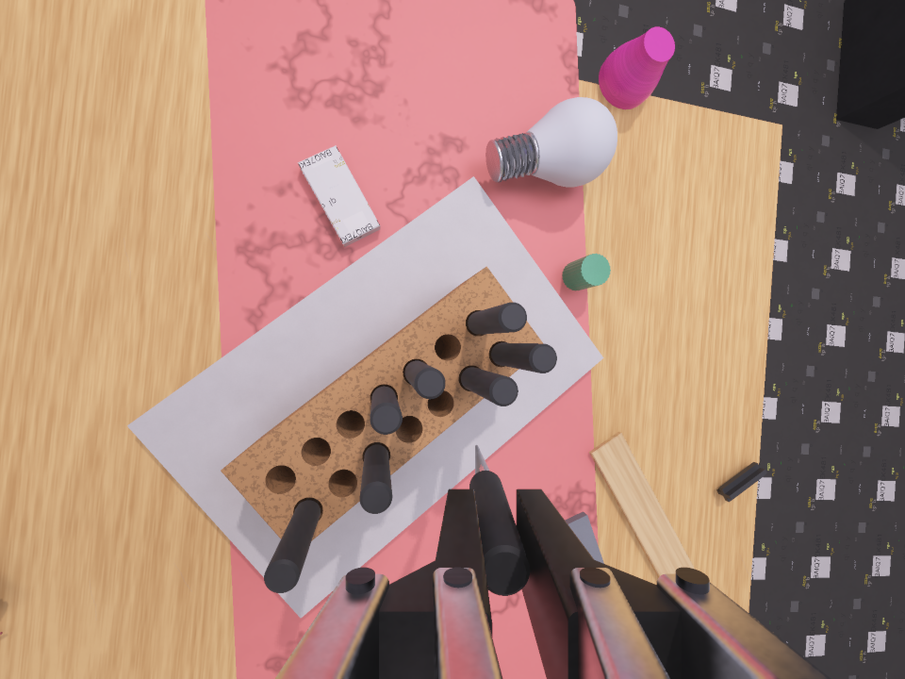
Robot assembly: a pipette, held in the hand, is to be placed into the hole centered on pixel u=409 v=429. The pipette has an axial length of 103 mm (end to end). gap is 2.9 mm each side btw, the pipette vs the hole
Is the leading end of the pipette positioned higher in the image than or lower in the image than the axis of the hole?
Lower
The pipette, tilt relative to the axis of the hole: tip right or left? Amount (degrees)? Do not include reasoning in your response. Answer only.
11° right
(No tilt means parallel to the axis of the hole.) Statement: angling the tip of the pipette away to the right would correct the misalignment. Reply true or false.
false
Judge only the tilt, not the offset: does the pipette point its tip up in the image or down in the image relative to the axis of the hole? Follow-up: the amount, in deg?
0°
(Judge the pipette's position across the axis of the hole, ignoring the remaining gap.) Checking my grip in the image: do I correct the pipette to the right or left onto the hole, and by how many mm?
Left, 31 mm
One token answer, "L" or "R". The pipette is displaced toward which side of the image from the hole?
R
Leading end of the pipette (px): x=476, y=446
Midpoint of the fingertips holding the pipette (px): x=495, y=529
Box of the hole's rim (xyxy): [395, 415, 422, 442]
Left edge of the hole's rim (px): x=395, y=429
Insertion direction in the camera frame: [-0.18, 0.00, 0.98]
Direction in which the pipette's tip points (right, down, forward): [0.00, 0.00, 1.00]
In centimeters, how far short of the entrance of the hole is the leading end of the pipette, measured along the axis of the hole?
Can't tell exactly when looking along the axis: about 0 to 1.8 cm. A side view would settle it.
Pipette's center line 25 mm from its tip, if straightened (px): x=491, y=462
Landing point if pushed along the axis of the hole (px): x=472, y=442
